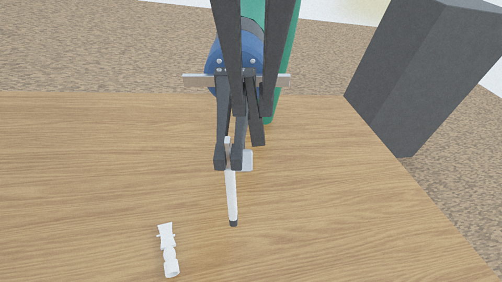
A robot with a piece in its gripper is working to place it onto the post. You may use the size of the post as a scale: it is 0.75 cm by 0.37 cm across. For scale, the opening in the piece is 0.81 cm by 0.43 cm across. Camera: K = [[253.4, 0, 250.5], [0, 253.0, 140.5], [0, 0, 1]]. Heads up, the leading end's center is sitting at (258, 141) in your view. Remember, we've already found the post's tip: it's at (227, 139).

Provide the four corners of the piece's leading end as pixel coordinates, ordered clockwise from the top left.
(252, 136), (264, 135), (265, 146), (251, 147)
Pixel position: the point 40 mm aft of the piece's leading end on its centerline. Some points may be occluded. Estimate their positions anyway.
(250, 82)
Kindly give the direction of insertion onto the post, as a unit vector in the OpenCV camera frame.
[0.00, 0.77, 0.64]
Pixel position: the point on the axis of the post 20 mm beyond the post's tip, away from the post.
(225, 115)
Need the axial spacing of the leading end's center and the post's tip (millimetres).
4 mm
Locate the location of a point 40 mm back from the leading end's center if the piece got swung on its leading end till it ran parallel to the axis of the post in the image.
(260, 85)
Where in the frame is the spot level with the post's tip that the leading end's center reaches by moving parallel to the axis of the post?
(258, 145)
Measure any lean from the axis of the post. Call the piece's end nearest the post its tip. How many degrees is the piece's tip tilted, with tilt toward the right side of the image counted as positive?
7.5°
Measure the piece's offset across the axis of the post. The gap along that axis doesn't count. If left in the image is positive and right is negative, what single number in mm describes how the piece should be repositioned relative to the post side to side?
+21 mm
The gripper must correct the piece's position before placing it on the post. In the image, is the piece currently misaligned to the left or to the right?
To the right
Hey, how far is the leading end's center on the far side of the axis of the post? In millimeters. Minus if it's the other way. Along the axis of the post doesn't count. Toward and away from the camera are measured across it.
-7
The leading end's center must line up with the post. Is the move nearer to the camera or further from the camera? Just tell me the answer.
Further
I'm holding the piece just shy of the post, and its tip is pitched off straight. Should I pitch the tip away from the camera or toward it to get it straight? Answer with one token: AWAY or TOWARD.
AWAY
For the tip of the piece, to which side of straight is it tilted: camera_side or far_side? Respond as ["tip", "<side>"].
["tip", "camera_side"]
